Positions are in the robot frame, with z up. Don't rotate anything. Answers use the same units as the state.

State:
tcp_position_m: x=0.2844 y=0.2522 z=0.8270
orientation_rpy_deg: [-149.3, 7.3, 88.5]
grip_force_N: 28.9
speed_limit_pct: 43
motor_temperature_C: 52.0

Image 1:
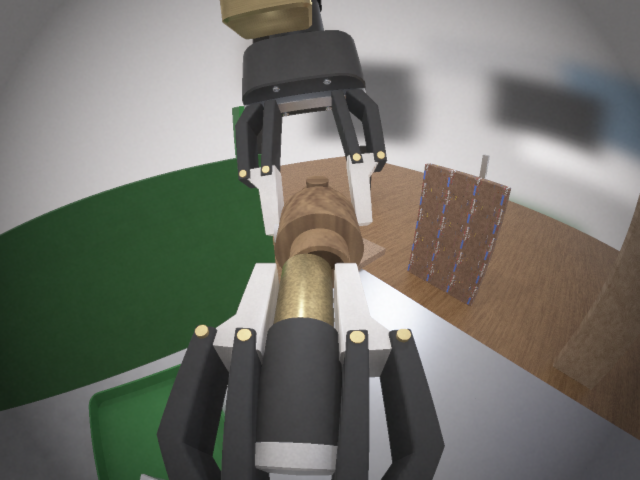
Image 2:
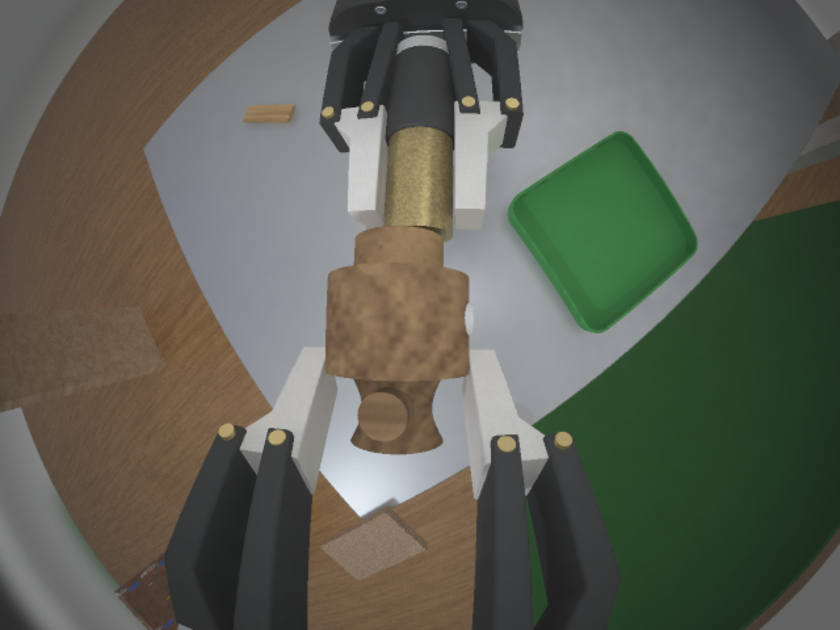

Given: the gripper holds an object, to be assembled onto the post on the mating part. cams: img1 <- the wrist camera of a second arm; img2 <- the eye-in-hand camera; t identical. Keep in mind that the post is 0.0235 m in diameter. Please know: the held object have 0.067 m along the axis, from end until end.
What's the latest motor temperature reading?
52.0 C

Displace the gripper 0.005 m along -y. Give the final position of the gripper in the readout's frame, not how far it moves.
x=0.2844 y=0.2472 z=0.8270
